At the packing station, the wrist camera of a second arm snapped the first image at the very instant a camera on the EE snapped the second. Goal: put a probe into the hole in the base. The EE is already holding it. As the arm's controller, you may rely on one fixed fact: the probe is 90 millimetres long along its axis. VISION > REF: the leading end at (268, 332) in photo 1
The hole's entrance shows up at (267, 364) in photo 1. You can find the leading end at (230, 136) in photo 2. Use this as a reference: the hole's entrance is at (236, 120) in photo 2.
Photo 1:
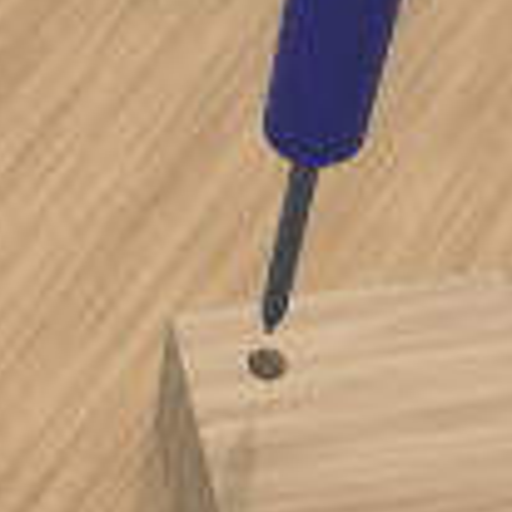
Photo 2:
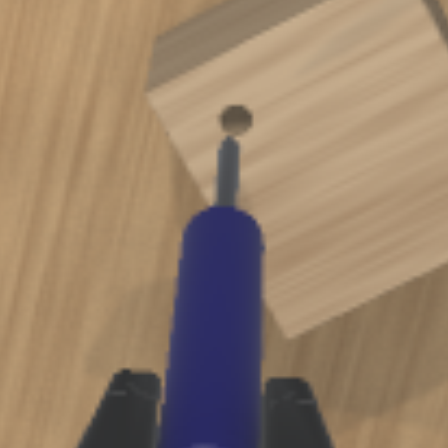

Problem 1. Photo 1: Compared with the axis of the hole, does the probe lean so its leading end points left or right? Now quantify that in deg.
0°

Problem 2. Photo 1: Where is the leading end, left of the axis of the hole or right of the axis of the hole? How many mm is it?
left, 0.6 mm

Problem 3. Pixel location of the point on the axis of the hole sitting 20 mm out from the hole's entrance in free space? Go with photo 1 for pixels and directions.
(291, 258)

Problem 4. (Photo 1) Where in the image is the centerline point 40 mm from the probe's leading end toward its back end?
(323, 85)

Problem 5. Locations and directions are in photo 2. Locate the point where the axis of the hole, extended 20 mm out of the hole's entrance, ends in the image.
(233, 176)

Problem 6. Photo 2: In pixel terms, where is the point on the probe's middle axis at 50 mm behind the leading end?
(218, 305)

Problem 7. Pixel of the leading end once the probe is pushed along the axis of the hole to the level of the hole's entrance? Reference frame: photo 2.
(231, 120)

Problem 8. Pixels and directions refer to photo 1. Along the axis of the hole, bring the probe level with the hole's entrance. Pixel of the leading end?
(261, 362)
